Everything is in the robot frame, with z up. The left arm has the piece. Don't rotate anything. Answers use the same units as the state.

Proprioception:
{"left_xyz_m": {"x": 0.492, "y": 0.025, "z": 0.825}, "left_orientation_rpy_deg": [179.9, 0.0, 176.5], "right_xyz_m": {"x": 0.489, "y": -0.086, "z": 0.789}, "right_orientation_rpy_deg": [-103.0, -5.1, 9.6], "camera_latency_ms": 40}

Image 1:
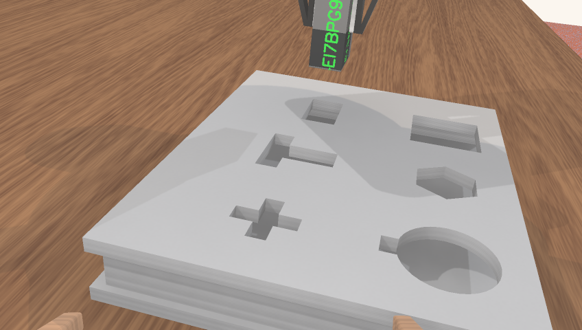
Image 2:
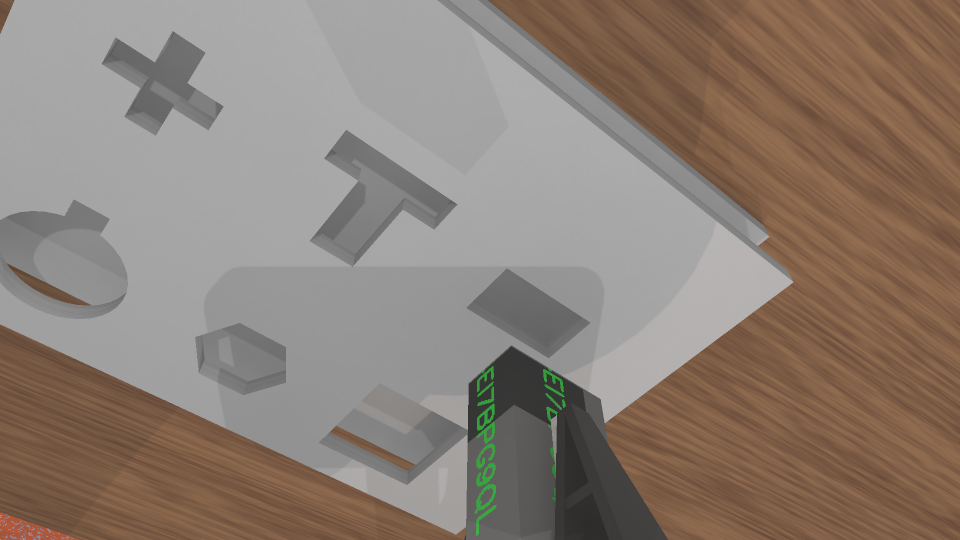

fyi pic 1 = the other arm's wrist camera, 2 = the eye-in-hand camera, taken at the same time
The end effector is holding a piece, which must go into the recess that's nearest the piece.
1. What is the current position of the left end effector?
{"x": 0.492, "y": 0.025, "z": 0.825}
